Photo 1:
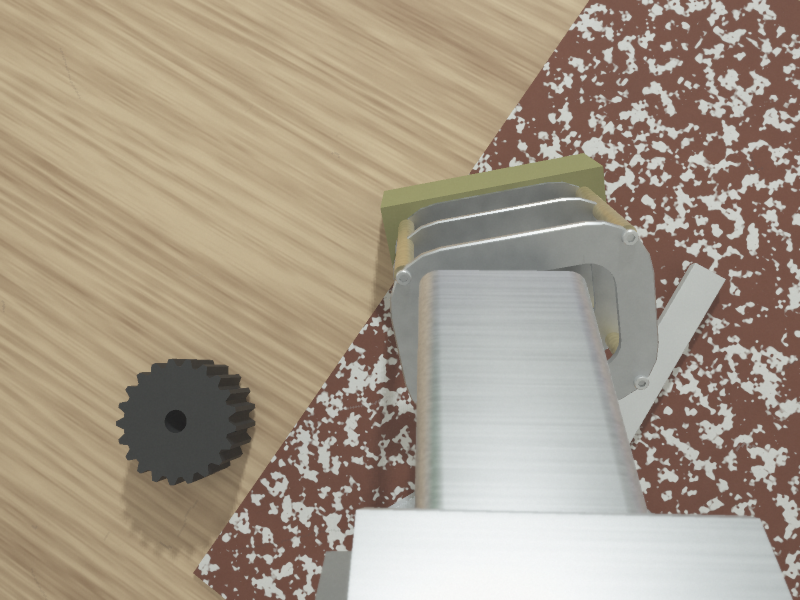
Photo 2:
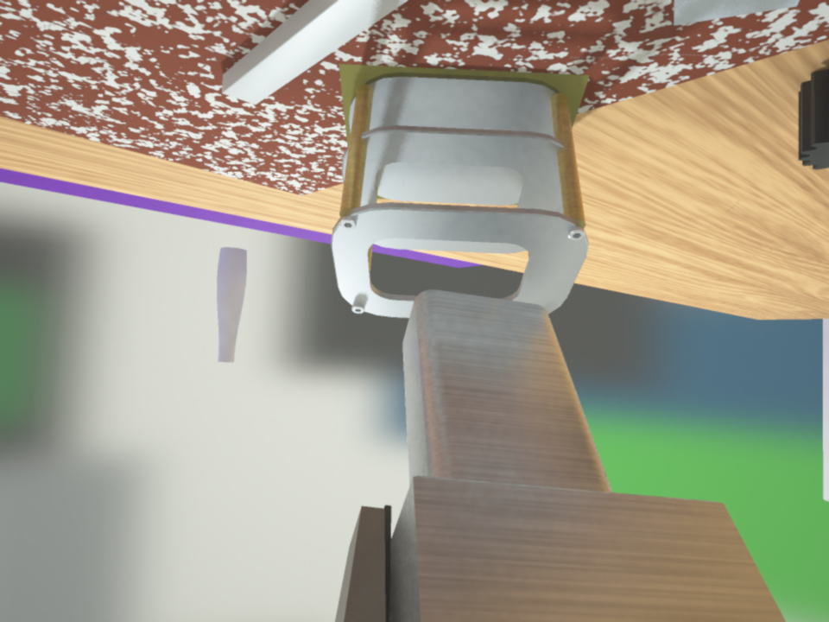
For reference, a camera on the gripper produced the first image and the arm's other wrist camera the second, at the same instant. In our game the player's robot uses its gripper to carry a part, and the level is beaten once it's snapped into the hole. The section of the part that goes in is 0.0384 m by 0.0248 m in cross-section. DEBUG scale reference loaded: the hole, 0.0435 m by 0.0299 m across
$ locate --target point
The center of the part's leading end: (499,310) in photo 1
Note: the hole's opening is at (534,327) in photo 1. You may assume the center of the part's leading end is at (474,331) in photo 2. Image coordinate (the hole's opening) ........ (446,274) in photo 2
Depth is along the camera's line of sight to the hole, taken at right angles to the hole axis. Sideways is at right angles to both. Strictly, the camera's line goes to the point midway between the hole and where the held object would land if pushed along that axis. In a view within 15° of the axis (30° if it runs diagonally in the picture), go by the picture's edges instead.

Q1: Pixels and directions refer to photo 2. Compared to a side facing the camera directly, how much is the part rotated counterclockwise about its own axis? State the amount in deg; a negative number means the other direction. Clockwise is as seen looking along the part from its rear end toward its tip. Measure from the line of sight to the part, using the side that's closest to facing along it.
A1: -24

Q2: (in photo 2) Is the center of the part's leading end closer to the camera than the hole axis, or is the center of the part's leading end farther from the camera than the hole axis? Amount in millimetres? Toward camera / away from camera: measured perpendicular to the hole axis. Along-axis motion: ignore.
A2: farther, 11.9 mm

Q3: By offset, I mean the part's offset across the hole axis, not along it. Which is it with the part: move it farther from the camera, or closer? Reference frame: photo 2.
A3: Move it closer to the camera, 11.9 mm.

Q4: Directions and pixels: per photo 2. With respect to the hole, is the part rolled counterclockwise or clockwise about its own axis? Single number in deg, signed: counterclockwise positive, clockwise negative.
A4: -11

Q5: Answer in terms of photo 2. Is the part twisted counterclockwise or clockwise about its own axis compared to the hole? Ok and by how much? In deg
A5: clockwise, 11°

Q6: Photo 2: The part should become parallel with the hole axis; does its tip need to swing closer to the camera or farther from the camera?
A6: closer

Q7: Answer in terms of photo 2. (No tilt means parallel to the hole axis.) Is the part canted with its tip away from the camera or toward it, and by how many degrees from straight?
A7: Tip away from the camera, 20°

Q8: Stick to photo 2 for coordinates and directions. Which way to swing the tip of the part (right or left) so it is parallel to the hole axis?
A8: right

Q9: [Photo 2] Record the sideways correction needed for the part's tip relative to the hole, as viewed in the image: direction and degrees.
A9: Right, 6°
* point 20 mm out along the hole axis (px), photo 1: (548,362)
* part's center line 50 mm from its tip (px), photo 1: (520,495)
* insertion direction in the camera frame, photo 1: [0.02, -0.36, 0.93]
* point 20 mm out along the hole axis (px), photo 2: (445,337)
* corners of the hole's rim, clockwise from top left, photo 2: (366,236), (535,244), (515,305), (370,299)
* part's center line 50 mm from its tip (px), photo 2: (504,482)
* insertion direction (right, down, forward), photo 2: [0.04, -0.86, 0.51]
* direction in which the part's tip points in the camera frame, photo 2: [-0.05, -0.63, 0.77]
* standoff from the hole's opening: 11.5 mm
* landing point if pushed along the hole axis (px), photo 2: (473,297)
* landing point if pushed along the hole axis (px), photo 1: (494,293)

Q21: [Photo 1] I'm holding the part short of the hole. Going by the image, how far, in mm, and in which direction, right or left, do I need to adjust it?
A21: 6.6 mm, right

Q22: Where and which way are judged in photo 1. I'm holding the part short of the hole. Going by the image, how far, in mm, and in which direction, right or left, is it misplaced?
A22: 6.6 mm, left
